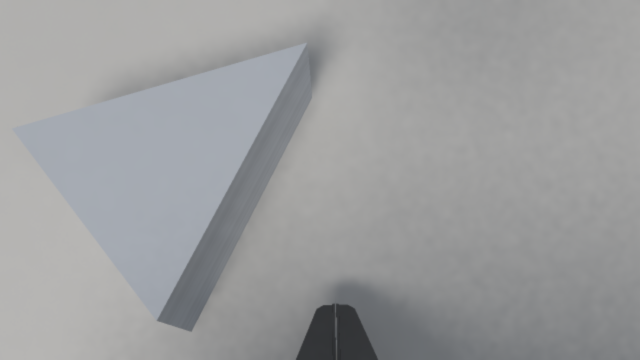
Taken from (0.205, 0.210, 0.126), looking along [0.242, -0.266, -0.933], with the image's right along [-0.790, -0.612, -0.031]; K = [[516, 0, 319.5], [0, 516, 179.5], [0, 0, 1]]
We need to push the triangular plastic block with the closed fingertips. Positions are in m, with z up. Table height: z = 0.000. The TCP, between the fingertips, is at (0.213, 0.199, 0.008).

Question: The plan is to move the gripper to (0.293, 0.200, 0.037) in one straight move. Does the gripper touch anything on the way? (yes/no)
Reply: yes

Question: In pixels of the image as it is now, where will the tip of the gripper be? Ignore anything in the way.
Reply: (26, 56)

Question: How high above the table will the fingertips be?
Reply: 0.037 m

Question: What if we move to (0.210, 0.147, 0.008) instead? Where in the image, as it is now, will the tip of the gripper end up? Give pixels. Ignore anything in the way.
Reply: (474, 149)

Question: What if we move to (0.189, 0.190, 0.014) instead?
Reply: (455, 345)

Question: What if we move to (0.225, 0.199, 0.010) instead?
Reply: (295, 278)
